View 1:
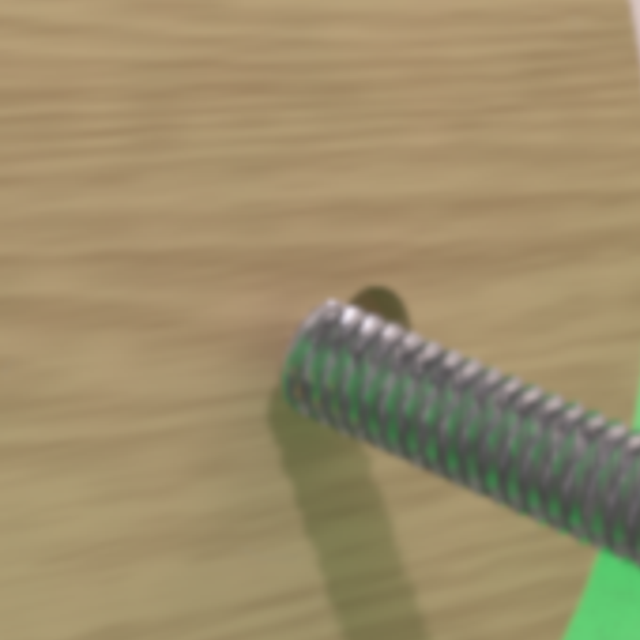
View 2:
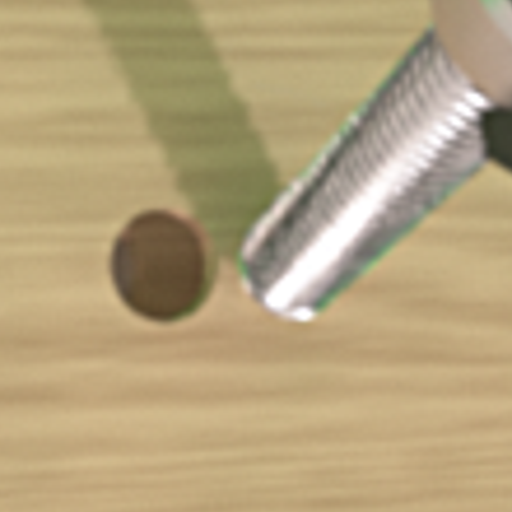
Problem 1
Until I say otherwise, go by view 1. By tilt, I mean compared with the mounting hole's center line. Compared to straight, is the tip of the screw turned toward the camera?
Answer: Yes
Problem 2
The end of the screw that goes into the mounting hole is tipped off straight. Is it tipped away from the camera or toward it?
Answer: toward
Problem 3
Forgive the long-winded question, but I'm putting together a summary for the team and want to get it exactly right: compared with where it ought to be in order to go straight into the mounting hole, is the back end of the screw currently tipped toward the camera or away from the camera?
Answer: Away
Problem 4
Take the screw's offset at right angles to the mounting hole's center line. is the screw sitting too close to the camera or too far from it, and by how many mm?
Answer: too close to the camera, 13.4 mm
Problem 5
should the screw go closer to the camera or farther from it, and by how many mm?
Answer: farther from the camera, 13.4 mm
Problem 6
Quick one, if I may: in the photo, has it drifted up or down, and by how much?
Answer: Down, 1.3 mm
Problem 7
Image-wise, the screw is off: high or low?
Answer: Low
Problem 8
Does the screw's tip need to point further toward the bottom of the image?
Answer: Yes
